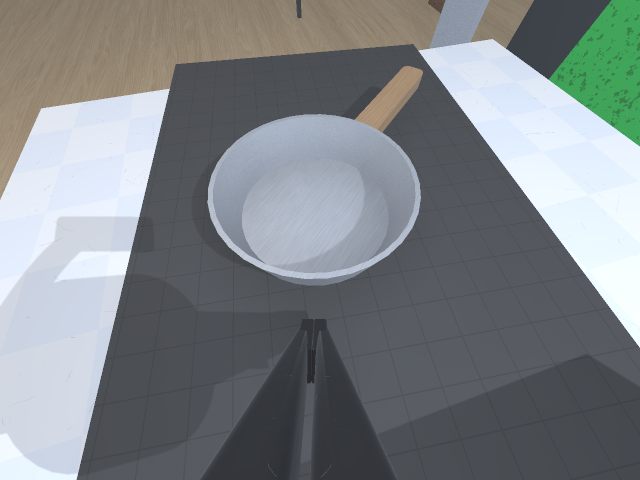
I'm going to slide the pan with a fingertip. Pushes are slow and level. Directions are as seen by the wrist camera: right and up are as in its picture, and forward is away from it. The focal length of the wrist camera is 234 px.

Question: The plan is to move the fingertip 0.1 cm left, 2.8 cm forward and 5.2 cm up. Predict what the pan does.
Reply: It slides along with almost no turn.

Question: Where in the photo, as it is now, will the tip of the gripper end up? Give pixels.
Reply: [313, 246]
